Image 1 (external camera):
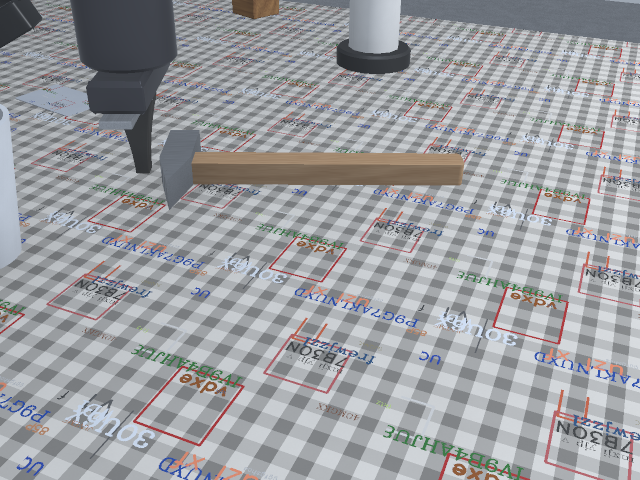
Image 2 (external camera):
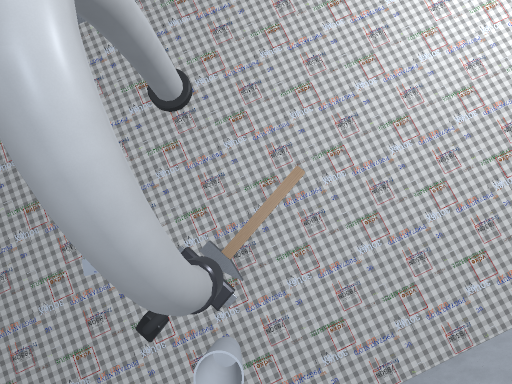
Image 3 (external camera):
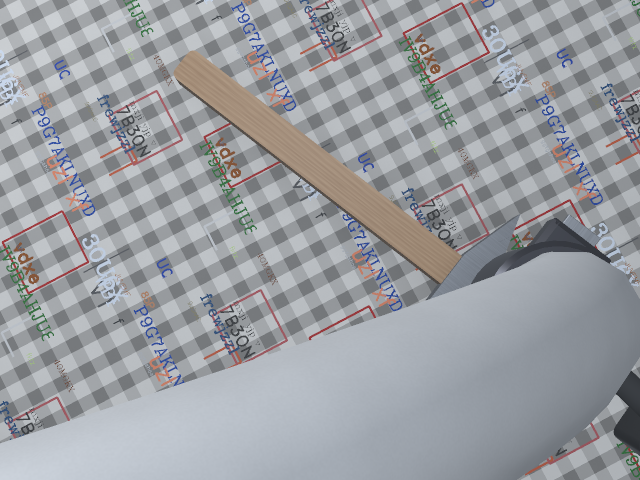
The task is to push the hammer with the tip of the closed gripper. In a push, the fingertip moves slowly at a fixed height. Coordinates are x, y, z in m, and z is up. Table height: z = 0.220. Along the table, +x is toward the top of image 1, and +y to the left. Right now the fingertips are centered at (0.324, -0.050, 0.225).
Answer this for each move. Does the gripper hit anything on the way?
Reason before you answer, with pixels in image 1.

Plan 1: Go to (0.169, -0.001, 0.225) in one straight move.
Path of the gripper's tip: (144, 170) to (18, 276)
Height above the table: 0.005 m to 0.005 m
After 0.084 m, the body of the gripper hits the cup at (7, 119).
Answer: Yes
